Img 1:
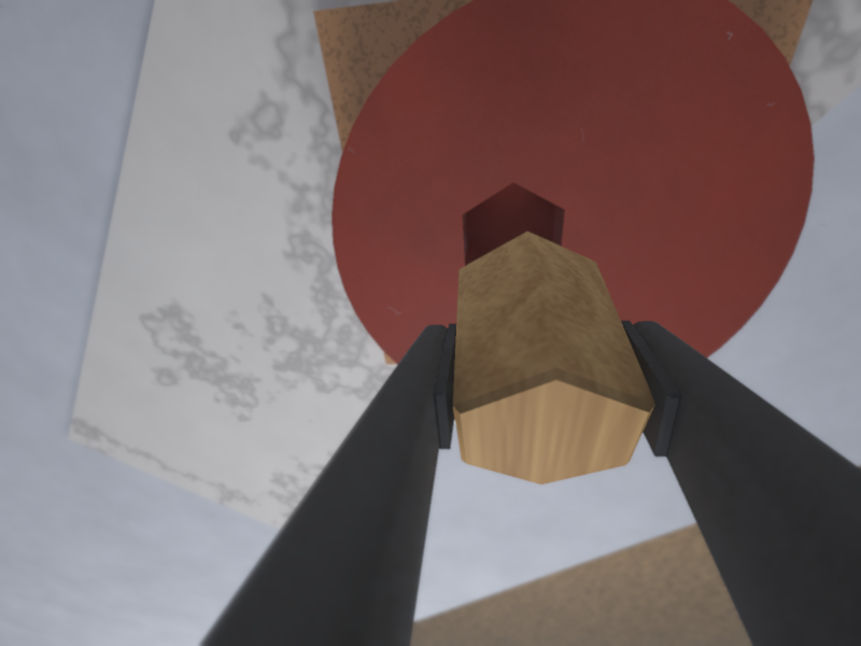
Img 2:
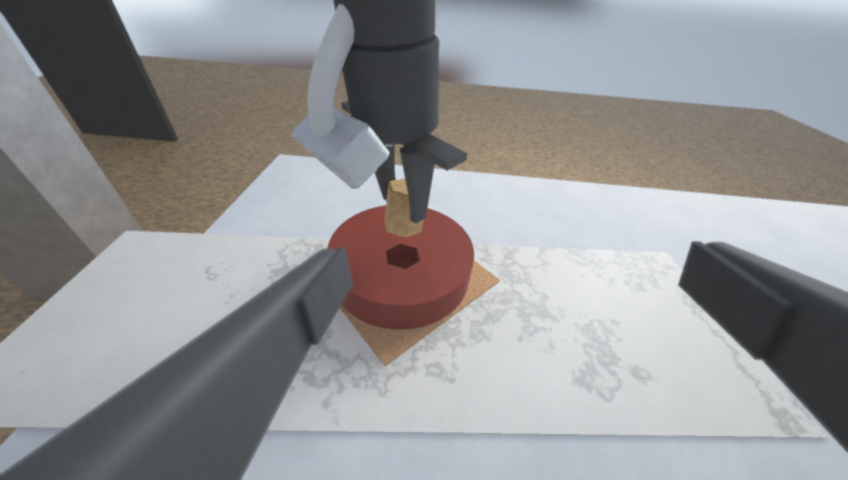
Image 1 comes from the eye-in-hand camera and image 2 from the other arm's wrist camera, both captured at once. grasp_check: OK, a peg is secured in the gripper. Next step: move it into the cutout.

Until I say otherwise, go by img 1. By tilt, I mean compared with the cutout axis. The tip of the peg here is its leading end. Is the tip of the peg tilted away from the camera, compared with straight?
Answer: No
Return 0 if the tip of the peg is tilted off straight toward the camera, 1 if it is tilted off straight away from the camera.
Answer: 0
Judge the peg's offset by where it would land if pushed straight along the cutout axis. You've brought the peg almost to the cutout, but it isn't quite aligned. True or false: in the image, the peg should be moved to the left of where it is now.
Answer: True
